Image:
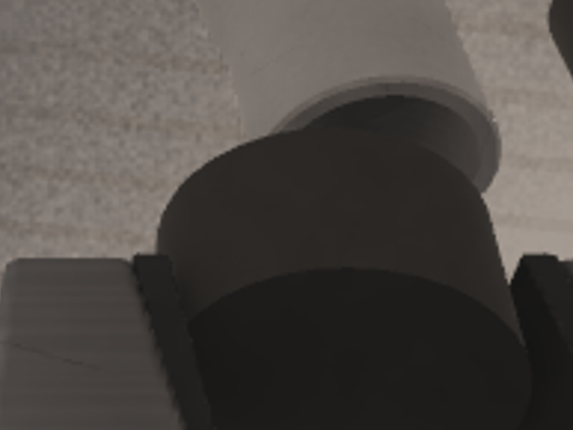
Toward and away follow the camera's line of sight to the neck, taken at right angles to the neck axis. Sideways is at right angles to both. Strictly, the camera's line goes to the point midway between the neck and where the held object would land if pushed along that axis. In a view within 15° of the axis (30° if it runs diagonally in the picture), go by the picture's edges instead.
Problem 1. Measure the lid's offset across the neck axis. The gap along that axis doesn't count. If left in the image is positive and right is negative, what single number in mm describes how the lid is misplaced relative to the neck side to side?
+4.6 mm
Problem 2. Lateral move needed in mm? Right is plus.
4.6 mm
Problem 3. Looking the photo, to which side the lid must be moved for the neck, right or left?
Right
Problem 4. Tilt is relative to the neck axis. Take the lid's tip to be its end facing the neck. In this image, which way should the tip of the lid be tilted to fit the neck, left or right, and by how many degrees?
Left, 5 degrees
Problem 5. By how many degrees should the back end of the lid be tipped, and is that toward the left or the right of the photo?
5°, toward the right.
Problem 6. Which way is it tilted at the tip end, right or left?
right
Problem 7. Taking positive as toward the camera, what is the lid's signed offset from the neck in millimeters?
+2.6 mm
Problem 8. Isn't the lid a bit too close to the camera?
Yes
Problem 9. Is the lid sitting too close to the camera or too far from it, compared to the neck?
Too close
